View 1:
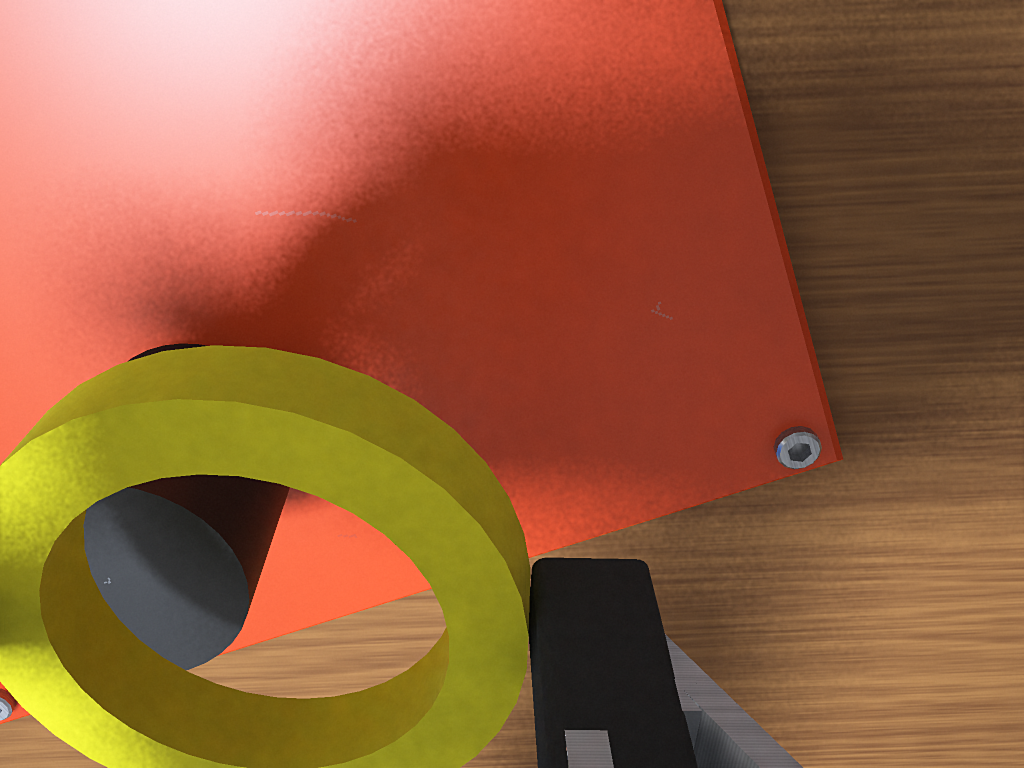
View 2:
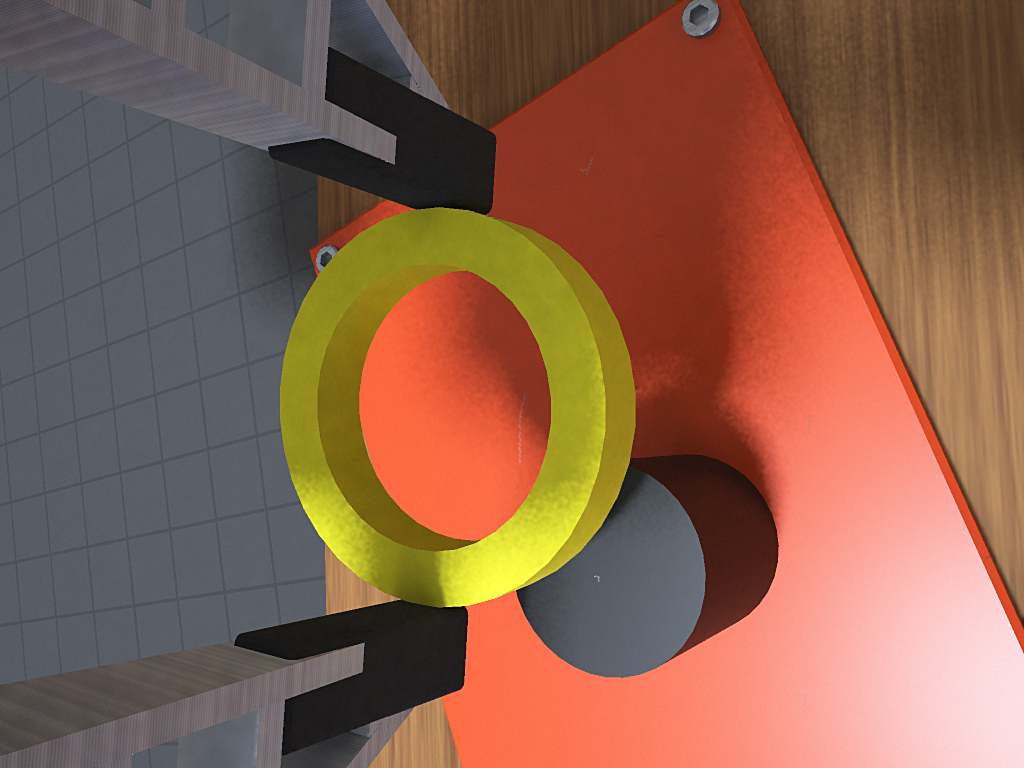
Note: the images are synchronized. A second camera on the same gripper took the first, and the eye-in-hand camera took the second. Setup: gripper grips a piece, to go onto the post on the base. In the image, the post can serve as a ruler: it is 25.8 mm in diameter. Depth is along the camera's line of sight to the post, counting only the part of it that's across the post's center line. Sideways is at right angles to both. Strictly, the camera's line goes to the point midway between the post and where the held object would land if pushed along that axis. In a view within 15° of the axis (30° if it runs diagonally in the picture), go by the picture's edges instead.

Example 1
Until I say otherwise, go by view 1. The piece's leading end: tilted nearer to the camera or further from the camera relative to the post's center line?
Nearer

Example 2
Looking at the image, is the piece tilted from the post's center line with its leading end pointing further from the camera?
No

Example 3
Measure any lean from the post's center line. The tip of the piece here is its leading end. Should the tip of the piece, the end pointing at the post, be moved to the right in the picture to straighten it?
No

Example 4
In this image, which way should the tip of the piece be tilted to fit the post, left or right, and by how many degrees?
Left, 2 degrees

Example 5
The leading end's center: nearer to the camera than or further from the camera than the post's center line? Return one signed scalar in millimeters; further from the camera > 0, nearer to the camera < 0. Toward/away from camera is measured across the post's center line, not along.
-19.7

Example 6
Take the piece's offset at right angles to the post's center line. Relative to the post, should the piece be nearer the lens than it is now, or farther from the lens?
Farther

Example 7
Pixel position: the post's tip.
[121, 586]

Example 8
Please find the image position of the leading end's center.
[272, 571]

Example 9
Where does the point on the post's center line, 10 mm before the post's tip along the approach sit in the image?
[83, 660]

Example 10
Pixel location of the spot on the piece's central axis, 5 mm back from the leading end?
[256, 613]

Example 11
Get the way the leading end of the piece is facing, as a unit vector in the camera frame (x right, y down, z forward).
[0.04, -0.51, 0.86]

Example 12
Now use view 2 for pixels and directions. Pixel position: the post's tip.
[602, 568]

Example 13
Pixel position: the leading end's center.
[463, 405]

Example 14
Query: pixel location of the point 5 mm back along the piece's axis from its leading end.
[438, 406]

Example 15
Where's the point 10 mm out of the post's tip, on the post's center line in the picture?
[562, 580]

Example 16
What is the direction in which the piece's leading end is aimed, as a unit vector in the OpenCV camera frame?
[0.51, -0.01, 0.86]

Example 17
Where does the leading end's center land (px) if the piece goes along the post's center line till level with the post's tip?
[516, 407]

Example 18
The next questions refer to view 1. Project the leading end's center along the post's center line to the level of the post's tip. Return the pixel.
[298, 488]
